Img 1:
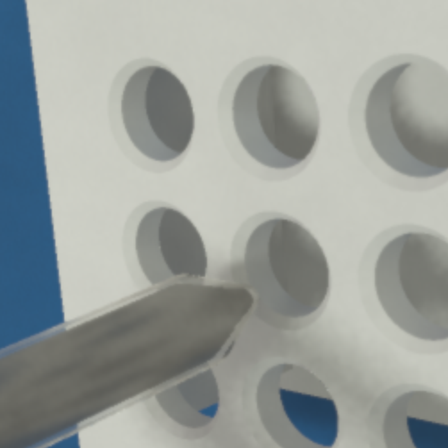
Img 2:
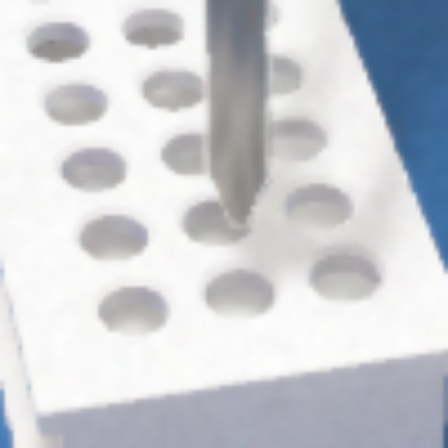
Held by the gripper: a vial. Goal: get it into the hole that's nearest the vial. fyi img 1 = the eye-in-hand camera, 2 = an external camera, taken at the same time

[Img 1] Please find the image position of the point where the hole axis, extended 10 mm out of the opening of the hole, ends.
(215, 296)

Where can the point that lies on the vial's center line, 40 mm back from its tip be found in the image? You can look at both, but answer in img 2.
(235, 16)

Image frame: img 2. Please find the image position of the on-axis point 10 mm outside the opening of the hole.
(216, 170)

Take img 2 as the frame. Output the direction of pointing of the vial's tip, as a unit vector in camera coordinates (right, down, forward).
[0.03, 0.85, 0.53]

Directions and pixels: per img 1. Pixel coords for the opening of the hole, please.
(278, 271)

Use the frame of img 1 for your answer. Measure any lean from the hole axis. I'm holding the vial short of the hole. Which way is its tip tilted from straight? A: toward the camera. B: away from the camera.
B

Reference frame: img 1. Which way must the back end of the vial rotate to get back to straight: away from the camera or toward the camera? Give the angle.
Away from the camera, 3°

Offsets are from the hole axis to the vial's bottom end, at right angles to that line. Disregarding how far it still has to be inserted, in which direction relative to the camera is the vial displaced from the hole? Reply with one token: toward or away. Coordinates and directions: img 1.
away

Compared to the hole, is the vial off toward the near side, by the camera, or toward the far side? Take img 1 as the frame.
Toward the far side, 4 mm.

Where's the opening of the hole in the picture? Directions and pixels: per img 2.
(216, 217)

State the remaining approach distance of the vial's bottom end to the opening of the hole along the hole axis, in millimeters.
1 mm

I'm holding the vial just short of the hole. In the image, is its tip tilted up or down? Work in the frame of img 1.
Up

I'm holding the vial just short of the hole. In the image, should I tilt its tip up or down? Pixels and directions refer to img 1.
Down

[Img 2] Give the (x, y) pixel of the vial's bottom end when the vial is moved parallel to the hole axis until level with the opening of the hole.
(239, 228)

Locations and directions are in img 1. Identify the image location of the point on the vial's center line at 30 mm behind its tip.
(59, 381)

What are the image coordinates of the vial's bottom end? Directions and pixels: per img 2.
(239, 223)

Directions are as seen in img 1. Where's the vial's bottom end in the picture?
(249, 296)

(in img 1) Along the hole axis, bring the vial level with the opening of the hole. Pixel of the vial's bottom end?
(256, 293)

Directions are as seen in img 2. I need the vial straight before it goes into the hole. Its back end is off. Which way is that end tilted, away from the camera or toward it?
Away from the camera.

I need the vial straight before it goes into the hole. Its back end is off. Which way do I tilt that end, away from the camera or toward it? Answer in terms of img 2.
Toward the camera.
